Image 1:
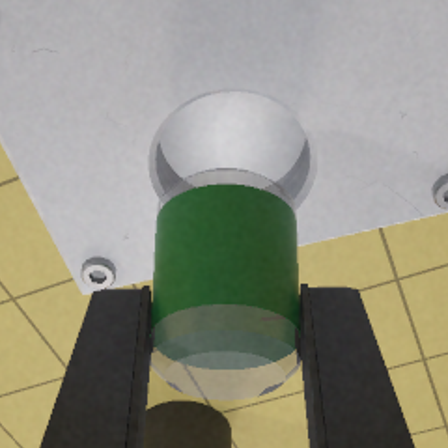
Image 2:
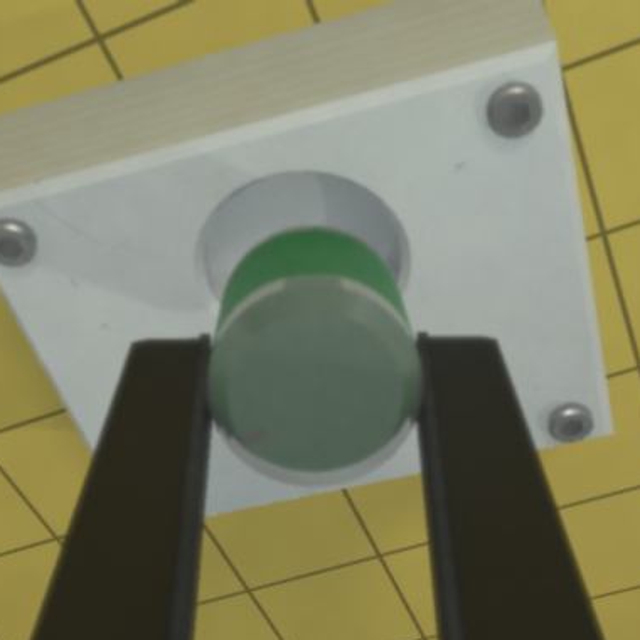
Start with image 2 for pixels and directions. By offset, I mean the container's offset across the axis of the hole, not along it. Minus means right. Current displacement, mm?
-1 mm

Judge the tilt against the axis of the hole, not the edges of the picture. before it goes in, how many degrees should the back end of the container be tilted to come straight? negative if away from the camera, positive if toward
-19°
